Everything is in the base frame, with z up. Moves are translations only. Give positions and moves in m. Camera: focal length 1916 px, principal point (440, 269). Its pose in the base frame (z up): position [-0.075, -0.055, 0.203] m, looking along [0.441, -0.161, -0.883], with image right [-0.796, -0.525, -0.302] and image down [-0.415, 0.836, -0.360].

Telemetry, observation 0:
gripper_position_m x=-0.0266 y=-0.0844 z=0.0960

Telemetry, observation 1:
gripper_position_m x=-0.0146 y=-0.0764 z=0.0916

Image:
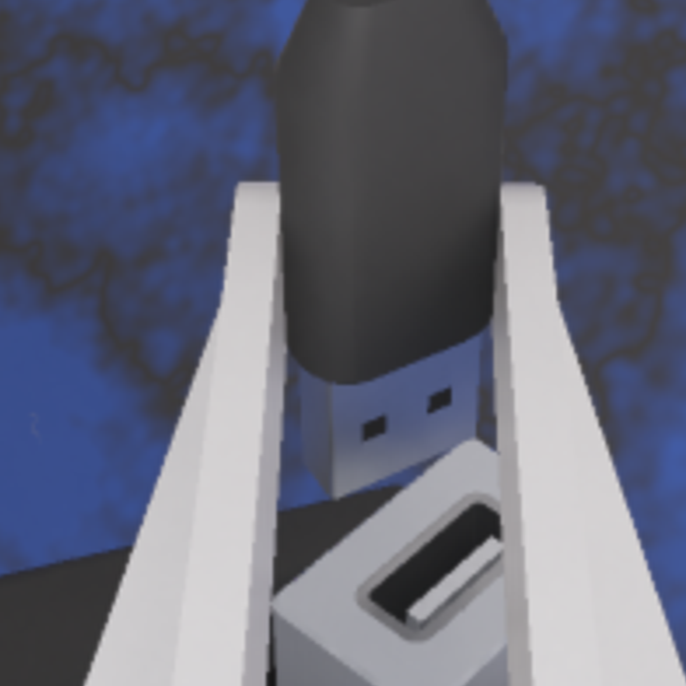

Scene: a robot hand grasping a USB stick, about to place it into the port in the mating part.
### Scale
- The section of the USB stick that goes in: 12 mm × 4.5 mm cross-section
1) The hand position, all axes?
x=-0.0146 y=-0.0764 z=0.0916
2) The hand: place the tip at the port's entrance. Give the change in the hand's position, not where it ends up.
x=-0.0050 y=0.0045 z=-0.0086
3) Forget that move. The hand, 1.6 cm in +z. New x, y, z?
x=-0.0146 y=-0.0764 z=0.1076
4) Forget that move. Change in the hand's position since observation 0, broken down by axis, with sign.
x=0.0120 y=0.0080 z=-0.0044
